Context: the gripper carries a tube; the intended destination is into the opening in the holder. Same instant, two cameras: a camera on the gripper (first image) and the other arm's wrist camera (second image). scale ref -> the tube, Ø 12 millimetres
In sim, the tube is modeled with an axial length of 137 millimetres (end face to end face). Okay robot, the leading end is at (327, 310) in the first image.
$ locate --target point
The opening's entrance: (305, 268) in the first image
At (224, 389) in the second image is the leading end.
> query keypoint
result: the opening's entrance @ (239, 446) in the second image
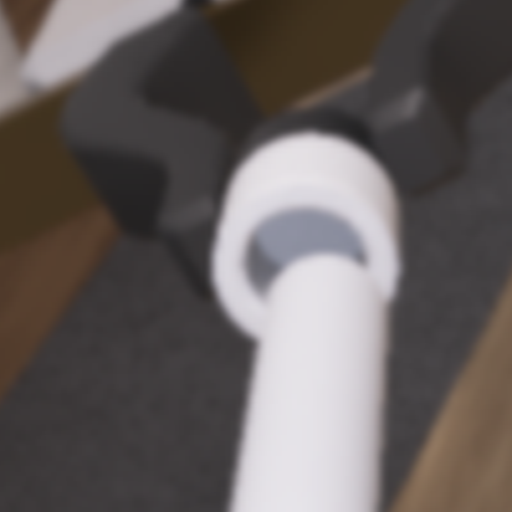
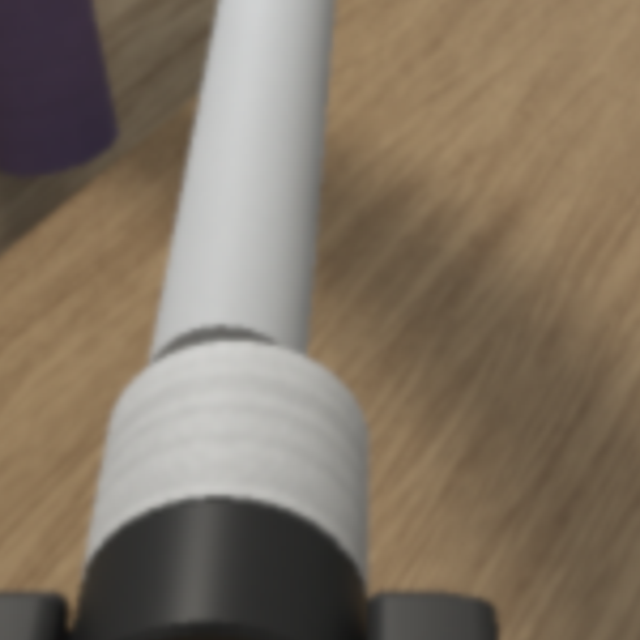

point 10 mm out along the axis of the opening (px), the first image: (300, 309)
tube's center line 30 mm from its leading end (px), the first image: (310, 461)
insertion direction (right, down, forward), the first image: [-0.01, -0.35, 0.94]
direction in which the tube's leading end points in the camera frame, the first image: [-0.01, -0.38, 0.93]
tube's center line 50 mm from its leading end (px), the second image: (272, 42)
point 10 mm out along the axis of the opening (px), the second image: (248, 348)
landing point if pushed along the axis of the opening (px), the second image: (216, 469)
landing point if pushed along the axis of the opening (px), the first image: (330, 278)
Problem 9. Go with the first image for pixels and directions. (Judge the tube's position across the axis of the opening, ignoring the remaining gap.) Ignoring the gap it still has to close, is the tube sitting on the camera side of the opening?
No
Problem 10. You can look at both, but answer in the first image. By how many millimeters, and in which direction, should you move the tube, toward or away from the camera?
1 mm toward the camera
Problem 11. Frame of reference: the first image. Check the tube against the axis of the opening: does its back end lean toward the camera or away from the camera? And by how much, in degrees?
away, 1°
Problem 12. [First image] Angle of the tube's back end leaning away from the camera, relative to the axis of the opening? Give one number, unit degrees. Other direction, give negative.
1
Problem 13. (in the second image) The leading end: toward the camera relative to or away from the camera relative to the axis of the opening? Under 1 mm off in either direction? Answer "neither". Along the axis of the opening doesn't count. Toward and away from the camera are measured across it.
away
